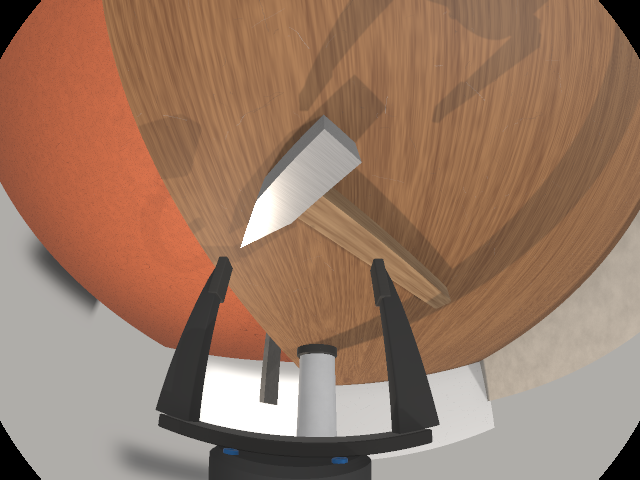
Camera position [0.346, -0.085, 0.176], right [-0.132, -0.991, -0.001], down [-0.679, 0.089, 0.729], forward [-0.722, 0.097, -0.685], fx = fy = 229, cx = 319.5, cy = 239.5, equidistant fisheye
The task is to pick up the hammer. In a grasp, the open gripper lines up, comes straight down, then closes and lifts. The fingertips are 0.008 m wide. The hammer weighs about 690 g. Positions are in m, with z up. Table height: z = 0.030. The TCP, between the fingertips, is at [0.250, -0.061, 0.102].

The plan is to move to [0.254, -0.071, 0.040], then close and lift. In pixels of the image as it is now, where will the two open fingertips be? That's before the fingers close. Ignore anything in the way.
[263, 190] and [371, 191]

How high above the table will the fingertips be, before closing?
0.010 m

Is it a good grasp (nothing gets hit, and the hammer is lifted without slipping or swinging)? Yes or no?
No

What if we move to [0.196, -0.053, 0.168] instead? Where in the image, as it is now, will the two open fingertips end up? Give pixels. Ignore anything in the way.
[239, 394] and [364, 398]

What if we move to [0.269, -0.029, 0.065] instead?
[194, 204] and [310, 201]
